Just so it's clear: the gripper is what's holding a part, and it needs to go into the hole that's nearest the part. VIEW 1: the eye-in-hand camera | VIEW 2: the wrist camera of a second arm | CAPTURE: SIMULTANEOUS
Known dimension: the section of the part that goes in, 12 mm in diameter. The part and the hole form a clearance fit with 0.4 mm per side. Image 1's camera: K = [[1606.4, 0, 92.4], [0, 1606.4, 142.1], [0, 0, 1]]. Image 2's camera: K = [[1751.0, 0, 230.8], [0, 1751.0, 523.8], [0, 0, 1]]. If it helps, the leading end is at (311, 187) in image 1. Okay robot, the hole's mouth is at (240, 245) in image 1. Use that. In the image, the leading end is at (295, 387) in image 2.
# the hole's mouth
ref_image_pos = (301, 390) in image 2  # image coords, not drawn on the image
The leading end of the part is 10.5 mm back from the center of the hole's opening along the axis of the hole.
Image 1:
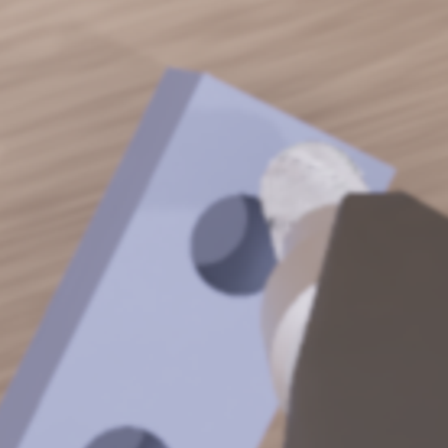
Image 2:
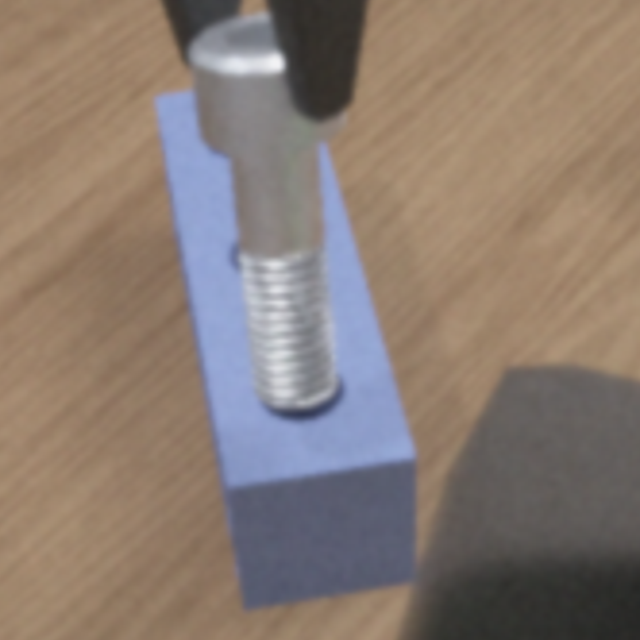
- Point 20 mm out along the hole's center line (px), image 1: (278, 271)
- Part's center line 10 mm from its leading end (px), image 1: (321, 216)
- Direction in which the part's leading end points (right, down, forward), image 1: [0.01, -0.29, 0.96]
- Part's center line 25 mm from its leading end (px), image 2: (280, 222)
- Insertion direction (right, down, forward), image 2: [0.09, 0.66, 0.75]
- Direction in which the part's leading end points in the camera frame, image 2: [0.10, 0.82, 0.56]
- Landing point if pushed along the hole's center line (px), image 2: (300, 440)
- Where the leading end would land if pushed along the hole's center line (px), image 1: (289, 178)

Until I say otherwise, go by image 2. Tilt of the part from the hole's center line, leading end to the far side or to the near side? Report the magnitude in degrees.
Near side, 14°

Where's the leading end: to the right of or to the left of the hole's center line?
Left

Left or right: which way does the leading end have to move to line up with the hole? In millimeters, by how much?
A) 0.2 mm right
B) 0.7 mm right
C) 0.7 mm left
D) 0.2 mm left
B

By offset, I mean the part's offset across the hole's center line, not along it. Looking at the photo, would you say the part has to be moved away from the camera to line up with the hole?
Yes
